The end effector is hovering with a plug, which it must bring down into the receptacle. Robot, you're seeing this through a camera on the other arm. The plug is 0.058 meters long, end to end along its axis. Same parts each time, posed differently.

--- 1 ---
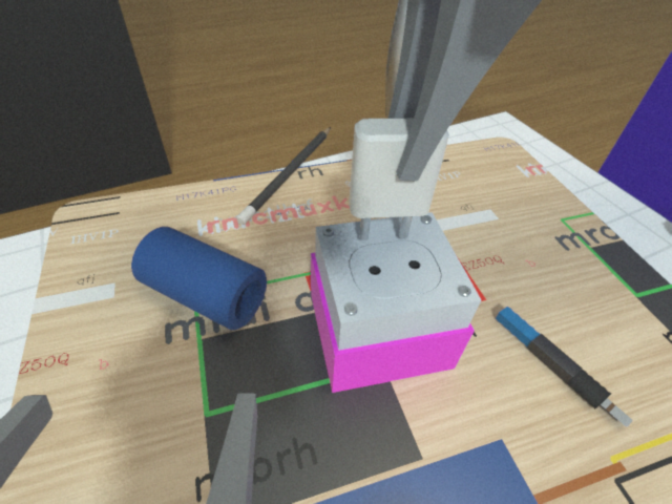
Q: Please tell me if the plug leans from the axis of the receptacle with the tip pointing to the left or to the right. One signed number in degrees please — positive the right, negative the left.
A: 0.0
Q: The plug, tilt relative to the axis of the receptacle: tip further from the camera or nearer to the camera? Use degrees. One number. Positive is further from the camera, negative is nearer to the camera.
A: 0.0
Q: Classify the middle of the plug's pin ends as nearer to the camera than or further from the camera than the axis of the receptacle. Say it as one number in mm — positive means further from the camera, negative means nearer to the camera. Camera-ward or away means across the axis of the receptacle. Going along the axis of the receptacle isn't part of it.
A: 14
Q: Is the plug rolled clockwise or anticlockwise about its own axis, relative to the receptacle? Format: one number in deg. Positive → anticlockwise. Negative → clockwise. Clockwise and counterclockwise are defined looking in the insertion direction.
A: -7.1
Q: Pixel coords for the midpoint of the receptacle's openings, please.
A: (394, 267)
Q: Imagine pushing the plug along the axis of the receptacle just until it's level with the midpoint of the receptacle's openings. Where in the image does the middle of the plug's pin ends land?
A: (382, 243)

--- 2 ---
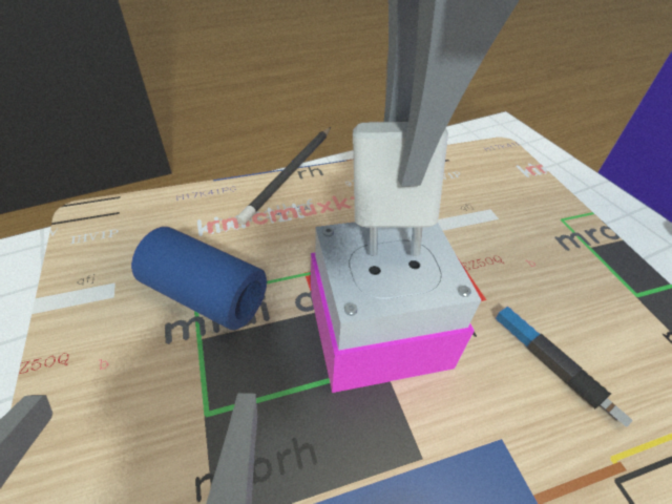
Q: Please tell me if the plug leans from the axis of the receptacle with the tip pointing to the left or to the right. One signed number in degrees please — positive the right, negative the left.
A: 7.2
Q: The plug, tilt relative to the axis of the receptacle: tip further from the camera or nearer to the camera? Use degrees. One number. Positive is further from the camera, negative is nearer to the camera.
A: -10.2
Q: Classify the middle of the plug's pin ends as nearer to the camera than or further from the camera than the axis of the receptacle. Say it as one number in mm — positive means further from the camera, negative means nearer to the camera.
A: 3
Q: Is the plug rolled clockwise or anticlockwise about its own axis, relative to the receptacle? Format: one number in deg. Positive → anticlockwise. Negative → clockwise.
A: -16.3
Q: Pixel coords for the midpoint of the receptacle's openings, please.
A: (394, 267)
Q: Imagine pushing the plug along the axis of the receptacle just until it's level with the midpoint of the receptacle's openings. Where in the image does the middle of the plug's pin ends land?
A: (392, 262)

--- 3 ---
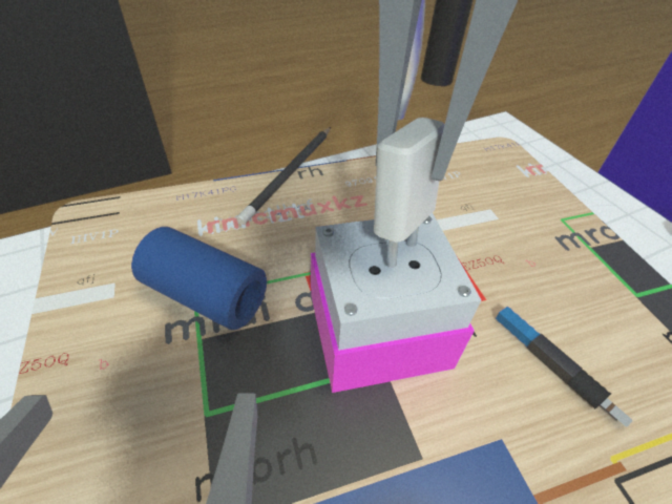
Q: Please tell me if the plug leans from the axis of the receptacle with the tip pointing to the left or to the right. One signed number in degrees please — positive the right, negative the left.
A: 5.5
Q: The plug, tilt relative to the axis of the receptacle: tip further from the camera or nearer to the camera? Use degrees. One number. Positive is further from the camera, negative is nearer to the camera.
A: -8.3
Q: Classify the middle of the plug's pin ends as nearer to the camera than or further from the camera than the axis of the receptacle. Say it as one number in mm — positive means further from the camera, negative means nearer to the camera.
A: 6
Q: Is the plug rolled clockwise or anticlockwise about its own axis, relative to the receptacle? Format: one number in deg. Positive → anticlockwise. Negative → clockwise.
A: 41.3
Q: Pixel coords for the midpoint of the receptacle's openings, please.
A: (394, 267)
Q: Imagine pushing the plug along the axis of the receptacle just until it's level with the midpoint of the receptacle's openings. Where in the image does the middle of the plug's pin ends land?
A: (401, 259)

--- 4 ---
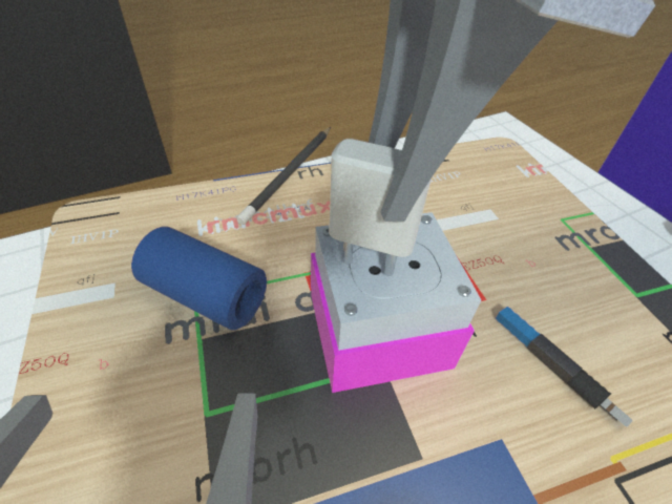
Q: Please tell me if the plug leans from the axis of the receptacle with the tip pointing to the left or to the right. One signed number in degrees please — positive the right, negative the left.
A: 0.0
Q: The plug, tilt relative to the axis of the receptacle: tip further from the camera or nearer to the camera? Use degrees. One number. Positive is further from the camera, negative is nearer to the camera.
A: 0.0
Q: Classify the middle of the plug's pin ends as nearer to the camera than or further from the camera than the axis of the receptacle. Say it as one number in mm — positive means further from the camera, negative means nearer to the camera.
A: -6
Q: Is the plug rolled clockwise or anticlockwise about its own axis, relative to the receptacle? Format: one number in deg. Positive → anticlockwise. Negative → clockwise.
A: -31.2
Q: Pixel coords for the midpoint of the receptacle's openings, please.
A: (394, 267)
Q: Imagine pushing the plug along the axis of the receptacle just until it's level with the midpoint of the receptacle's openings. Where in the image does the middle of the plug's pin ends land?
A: (366, 272)

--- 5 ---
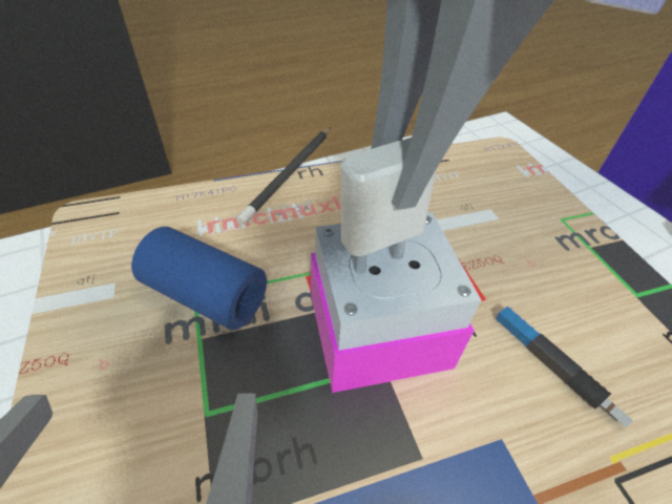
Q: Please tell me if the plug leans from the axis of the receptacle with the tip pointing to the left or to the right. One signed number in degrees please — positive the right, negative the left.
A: 2.5
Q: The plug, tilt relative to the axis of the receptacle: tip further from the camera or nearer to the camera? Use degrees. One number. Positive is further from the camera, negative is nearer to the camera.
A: 2.1
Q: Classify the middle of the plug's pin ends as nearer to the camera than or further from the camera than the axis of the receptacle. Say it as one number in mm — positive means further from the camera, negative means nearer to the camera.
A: -3
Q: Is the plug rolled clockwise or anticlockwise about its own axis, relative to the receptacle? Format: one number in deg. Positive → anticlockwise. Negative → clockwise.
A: 13.4
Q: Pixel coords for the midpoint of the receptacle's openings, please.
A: (394, 267)
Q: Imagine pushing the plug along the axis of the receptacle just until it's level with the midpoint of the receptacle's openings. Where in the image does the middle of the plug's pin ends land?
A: (378, 269)

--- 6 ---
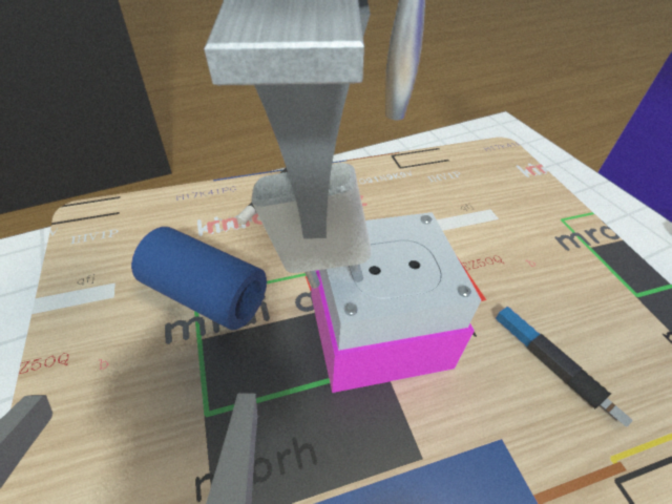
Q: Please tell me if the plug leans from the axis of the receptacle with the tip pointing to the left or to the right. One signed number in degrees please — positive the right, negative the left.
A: 12.7
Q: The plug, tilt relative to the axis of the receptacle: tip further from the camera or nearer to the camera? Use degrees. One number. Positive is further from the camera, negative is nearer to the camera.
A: 6.1
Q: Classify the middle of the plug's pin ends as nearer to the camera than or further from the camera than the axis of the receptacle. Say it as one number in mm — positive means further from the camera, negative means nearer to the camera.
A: -15
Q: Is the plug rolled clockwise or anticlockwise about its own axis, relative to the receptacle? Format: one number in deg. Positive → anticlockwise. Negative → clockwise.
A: -11.3
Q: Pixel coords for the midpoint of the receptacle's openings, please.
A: (394, 267)
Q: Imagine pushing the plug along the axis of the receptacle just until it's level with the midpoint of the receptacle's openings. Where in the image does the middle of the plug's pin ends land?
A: (336, 285)

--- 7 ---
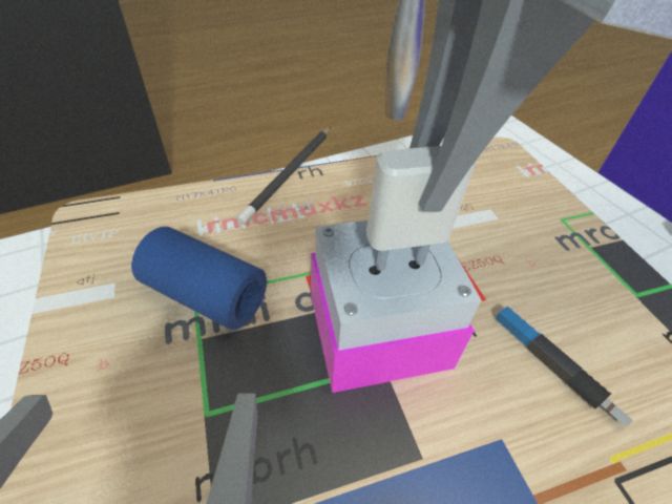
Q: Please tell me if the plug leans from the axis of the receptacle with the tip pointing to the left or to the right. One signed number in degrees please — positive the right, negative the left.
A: -0.6
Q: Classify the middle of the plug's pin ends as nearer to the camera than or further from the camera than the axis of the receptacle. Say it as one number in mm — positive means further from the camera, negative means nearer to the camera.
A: 1
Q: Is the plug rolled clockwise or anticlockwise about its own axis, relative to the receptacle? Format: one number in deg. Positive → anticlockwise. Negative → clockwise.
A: 0.2
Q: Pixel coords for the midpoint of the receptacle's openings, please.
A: (394, 267)
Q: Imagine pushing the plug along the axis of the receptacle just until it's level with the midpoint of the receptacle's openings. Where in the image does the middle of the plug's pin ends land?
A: (400, 266)

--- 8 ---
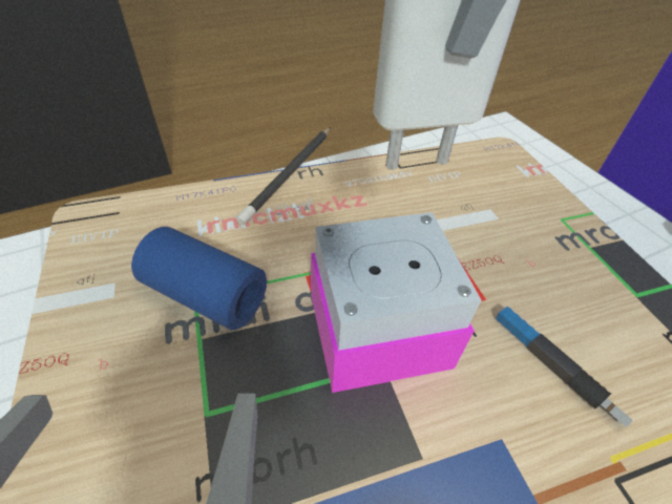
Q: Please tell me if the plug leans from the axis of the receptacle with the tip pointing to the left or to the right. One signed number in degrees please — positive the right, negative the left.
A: 0.0
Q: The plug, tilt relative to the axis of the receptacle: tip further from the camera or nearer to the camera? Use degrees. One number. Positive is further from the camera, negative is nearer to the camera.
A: 0.0
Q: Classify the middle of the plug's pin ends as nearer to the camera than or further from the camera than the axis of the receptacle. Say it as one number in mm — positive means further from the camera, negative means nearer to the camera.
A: 0
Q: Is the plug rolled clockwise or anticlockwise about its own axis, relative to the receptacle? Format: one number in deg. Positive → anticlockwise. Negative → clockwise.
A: 0.0
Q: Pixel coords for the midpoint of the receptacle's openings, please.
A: (394, 267)
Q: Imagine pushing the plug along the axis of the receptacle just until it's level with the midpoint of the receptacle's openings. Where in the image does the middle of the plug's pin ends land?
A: (394, 267)
